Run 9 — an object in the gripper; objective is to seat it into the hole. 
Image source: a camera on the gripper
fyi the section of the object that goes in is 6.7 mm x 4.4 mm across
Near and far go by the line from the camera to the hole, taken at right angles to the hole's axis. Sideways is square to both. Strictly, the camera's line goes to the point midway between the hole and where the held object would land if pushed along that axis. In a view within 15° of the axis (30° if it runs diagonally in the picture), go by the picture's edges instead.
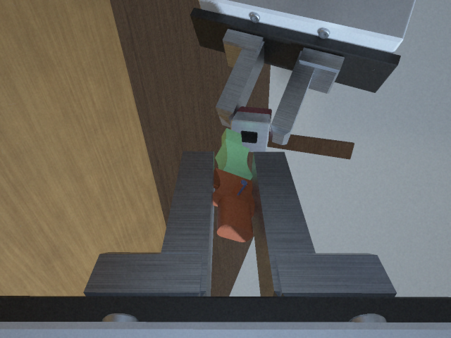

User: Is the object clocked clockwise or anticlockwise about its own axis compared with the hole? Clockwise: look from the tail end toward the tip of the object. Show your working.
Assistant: Across its tip, its midline runs from [223, 132] to [238, 138]
Matched to the hole, that would run from [222, 135] to [239, 135]
So it's rolled about 25° clockwise
=> clockwise
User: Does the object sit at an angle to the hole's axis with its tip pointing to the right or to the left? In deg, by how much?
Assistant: 15 degrees left
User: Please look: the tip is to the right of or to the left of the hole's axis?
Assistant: left
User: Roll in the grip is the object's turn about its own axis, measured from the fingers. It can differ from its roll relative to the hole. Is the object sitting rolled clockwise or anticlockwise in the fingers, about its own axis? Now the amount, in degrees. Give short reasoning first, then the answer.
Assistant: Across its tip, its midline runs from [223, 132] to [238, 138]
Square in the fingers, that would run from [222, 135] to [239, 135]
So it's rolled about 25° clockwise
=> 25 degrees clockwise
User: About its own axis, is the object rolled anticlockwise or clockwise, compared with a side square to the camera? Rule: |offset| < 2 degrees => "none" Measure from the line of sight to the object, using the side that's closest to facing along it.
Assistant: clockwise
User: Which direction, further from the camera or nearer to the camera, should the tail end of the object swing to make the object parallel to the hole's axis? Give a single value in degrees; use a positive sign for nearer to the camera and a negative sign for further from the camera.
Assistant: 6
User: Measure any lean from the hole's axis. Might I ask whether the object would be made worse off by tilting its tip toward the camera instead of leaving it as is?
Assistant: Yes
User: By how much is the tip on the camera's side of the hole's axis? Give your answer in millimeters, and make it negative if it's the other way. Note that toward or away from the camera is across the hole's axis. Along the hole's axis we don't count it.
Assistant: 2.9
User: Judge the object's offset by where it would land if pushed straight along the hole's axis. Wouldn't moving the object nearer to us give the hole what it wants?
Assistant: No
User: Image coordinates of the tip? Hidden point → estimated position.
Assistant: [231, 135]
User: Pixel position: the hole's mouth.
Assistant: [248, 137]
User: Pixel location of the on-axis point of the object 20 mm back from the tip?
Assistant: [232, 167]
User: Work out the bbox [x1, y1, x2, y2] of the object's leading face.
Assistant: [221, 127, 241, 142]
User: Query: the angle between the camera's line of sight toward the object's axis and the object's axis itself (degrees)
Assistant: 32
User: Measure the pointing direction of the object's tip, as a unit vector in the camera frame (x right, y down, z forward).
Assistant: [0.00, -0.64, 0.77]
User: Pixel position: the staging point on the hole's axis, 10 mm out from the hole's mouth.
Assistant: [245, 145]
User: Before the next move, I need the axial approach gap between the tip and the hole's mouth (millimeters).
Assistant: 12.5
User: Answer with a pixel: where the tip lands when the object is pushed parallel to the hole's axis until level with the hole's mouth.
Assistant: [236, 125]
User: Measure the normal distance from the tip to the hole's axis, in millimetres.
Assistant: 7.5
